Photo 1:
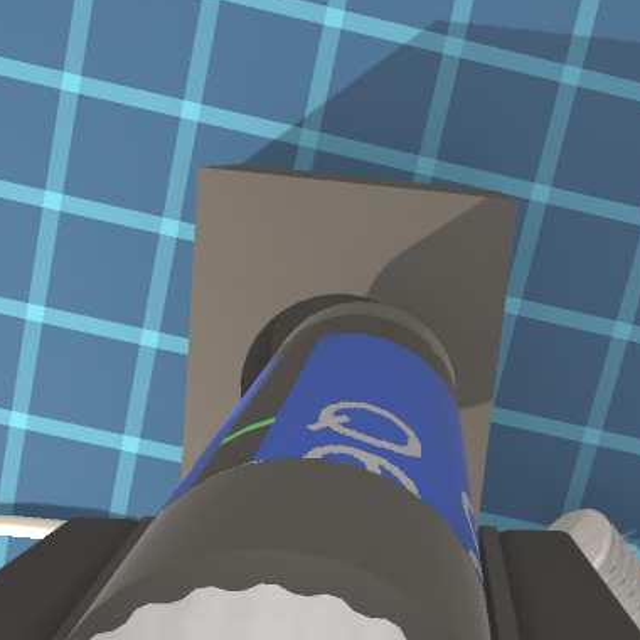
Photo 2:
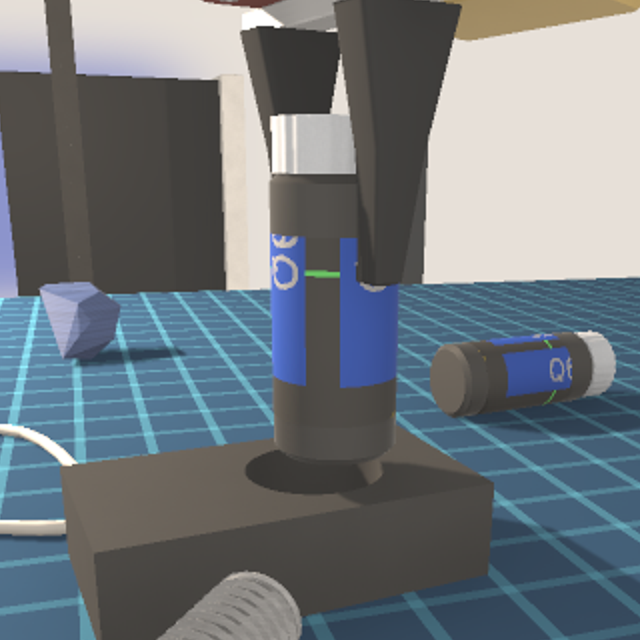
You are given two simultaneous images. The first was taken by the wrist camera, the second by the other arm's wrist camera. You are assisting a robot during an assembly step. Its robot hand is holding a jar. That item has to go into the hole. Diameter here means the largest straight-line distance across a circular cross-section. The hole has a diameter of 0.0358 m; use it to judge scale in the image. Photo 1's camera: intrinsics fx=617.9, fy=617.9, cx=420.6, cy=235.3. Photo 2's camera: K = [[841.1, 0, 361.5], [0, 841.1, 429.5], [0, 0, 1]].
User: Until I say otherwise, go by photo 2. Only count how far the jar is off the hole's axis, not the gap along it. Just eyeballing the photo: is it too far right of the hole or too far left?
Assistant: It's too far right.
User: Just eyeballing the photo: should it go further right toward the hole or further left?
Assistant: It should go further left.
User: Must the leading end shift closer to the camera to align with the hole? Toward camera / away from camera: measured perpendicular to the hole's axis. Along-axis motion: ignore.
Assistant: no
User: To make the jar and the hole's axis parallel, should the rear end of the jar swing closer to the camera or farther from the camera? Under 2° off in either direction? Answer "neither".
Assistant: neither
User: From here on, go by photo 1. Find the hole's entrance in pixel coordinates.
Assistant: (340, 391)
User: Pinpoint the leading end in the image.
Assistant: (363, 387)
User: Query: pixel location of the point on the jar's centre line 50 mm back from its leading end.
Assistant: (309, 604)
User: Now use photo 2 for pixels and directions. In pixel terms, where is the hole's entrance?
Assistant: (314, 468)
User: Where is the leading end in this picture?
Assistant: (334, 447)
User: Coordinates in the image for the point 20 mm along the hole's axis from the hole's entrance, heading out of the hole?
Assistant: (314, 393)
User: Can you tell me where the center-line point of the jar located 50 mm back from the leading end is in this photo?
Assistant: (335, 246)
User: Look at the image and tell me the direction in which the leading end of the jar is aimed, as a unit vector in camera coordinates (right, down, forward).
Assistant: [-0.01, 0.95, 0.30]
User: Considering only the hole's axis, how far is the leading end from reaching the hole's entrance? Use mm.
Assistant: 7 mm
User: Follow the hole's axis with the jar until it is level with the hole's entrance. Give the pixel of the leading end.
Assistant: (334, 471)
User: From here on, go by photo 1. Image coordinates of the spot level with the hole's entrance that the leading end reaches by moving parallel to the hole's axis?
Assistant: (367, 373)
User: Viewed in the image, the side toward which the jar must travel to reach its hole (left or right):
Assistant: Left
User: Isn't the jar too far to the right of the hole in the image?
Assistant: Yes
